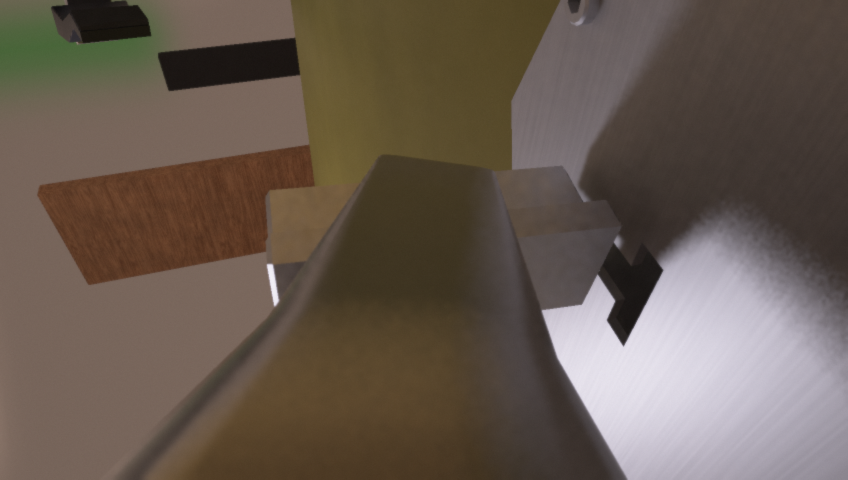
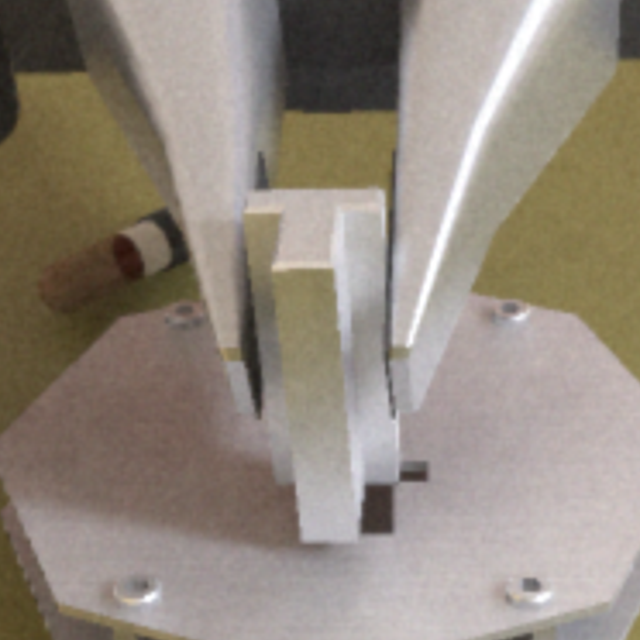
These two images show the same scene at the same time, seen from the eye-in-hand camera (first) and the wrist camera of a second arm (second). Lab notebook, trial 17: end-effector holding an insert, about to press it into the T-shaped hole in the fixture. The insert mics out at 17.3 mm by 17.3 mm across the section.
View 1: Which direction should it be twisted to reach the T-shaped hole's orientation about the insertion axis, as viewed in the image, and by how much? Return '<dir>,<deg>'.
counterclockwise,3

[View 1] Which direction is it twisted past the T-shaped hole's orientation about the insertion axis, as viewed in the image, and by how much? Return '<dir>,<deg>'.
clockwise,3

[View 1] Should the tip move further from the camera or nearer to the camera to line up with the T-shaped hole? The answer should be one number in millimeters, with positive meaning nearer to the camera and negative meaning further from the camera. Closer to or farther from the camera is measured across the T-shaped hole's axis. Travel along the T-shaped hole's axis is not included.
0.3

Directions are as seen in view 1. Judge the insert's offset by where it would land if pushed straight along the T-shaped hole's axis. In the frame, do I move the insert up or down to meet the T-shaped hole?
down

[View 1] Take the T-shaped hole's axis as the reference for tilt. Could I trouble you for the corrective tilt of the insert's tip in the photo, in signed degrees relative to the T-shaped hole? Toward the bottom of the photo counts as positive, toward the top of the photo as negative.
-5°

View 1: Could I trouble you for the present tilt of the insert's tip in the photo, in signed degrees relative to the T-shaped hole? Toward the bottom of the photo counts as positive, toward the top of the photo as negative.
+5°

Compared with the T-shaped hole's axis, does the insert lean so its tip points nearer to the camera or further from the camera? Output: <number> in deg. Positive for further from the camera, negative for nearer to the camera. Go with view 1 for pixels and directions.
-1
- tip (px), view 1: (580, 223)
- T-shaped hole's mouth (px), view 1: (610, 265)
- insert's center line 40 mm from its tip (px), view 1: (307, 252)
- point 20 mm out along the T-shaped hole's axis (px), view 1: (484, 293)
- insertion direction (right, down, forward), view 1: [0.96, -0.19, 0.23]
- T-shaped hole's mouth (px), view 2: (366, 497)
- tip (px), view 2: (335, 504)
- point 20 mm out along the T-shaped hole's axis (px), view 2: (363, 376)
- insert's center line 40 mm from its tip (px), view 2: (311, 258)
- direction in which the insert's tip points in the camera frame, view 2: [0.06, 0.71, 0.70]
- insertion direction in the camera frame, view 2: [0.01, 0.76, 0.65]
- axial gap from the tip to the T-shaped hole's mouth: 3.0 mm
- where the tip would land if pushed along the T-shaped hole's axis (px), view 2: (335, 521)
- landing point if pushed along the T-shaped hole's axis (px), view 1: (598, 219)

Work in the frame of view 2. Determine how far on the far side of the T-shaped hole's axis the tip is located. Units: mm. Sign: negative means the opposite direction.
-5.6

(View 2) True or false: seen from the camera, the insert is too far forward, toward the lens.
True
